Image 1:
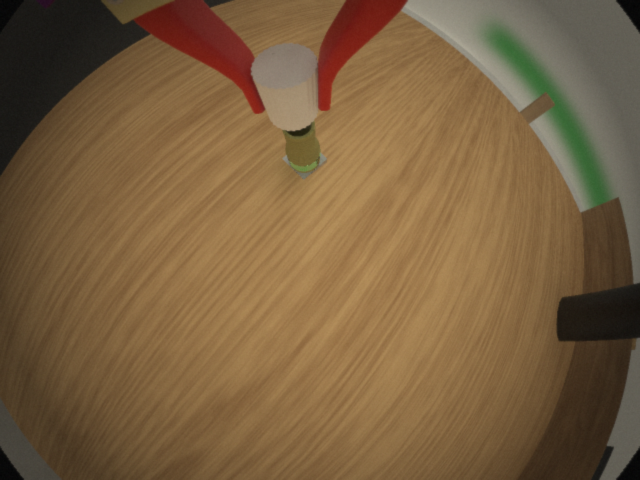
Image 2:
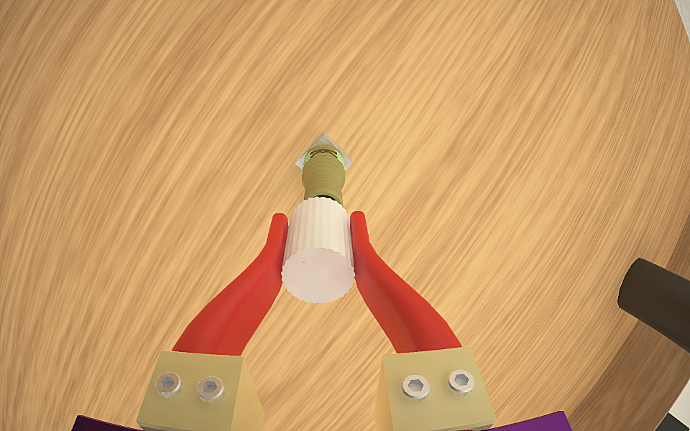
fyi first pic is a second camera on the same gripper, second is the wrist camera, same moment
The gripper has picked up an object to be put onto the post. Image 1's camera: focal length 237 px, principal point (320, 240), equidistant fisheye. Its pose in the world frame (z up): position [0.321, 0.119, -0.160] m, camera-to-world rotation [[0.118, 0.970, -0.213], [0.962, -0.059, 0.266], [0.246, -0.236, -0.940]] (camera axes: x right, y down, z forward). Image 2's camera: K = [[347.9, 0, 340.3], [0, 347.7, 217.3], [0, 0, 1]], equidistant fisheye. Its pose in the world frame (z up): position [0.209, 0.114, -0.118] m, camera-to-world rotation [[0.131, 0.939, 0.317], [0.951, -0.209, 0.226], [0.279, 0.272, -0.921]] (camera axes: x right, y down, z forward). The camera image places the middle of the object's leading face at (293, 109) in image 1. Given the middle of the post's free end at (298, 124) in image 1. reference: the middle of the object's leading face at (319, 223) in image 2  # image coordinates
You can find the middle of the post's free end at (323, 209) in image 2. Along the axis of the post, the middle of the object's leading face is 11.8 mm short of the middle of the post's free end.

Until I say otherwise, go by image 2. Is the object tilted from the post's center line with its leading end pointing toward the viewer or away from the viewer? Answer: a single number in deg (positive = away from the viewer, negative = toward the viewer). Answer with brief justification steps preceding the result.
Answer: Leading end at (319, 223)
20 mm back along its center line: (318, 257)
If it were straight, that would be at (318, 257)
The difference has a component of 0.0 px away from the viewer
At about 2.61 px/mm, that's 0.0 / 2.61 = 0.0 mm
Its tail end leans asin(0.0 / 20) = 0° that way
Answer: 0
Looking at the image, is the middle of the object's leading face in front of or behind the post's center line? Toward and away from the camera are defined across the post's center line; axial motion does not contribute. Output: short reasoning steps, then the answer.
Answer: Image 2: leading end at (319, 223), post at (323, 209)
Image 1: leading end at (293, 109), post at (298, 124)
Let g be the gap along the axis, d the offset away from image 2's camera, and s the offset to the right in image 2
s ≈ -1.2 mm
In image 2 it looks 4.8 mm out along the axis: 0.49 g + 0.87 d + 0.01 s = 4.8
In image 1 it looks 6.9 mm out along the axis: 0.48 g - 0.85 d - 0.21 s = 6.9
Solving: g = 11.8 mm, d = -1.1 mm
Answer: in front
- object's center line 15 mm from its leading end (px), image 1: (288, 89)
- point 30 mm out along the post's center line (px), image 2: (322, 257)
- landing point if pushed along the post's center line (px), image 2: (320, 206)
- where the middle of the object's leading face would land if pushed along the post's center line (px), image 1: (295, 122)
